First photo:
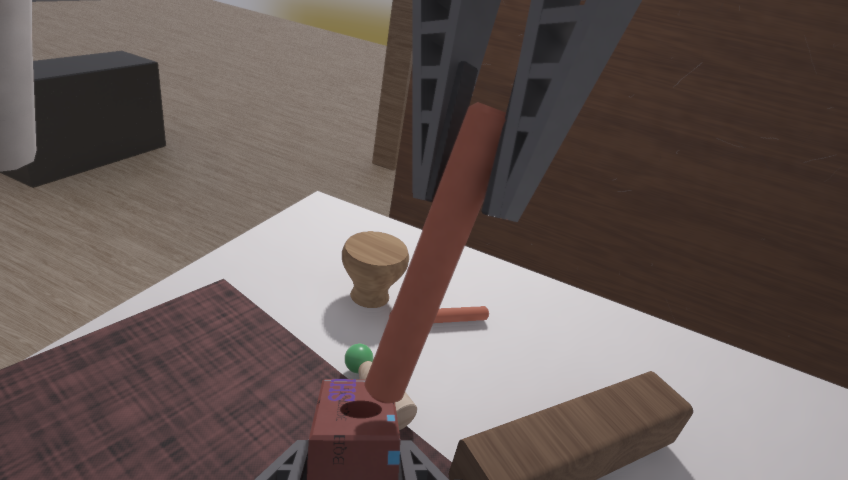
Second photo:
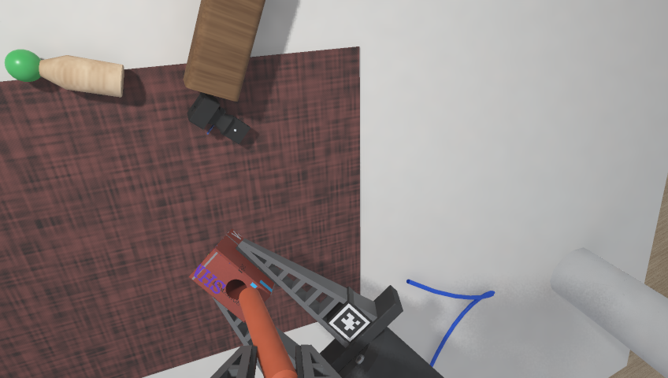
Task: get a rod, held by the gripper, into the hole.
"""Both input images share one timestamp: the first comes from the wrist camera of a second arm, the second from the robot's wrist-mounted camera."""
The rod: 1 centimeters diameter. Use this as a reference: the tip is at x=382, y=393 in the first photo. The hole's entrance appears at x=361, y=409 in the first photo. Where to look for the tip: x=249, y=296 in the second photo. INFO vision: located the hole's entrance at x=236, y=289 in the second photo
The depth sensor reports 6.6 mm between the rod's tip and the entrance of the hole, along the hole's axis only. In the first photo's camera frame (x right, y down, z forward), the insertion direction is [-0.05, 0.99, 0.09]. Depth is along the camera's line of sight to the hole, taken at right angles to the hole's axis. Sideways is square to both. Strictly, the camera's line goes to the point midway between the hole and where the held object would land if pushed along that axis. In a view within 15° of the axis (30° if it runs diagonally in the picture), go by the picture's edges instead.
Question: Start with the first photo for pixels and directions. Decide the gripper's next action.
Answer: Tilt the rod's back end 16° left and 13° away from the camera, pivoting on its tip. Move the rod 0.51 cm left and 0.57 cm away from the camera. Then guide it straight in.
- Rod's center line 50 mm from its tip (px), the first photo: x=456, y=205
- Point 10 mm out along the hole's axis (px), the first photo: x=362, y=371
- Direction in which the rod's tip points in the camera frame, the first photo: [-0.34, 0.90, 0.29]
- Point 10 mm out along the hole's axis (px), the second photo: x=231, y=298
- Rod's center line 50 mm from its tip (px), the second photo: x=270, y=351
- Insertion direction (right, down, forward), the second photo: [0.01, -0.19, 0.98]
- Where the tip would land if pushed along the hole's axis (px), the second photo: x=251, y=290
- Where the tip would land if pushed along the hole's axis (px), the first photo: x=381, y=419
